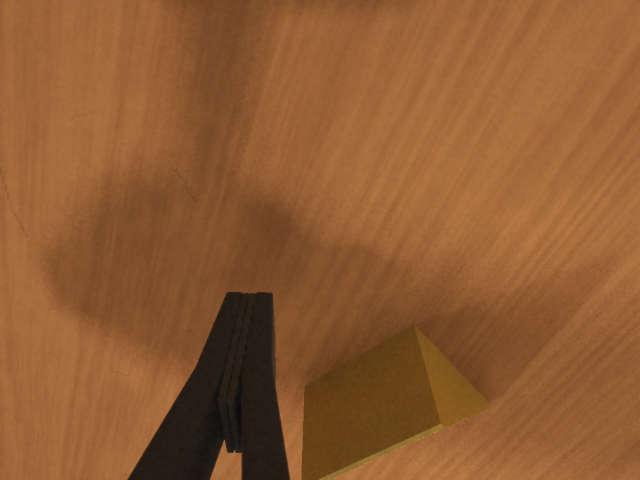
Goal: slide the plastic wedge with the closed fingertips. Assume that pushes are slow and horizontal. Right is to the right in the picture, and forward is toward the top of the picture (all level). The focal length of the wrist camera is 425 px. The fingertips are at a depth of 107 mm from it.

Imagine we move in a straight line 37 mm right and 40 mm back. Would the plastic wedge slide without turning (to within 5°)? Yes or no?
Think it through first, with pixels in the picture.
The push goes from (251, 317) to (385, 417).
In the picture, it goes mostly right.
The center of mass is at (391, 413). Projected to the push's height, it's at (392, 423).
The push's line passes through the center of mass.
Pushing right, through the center of mass, slides it with almost no turn.
Answer: Yes
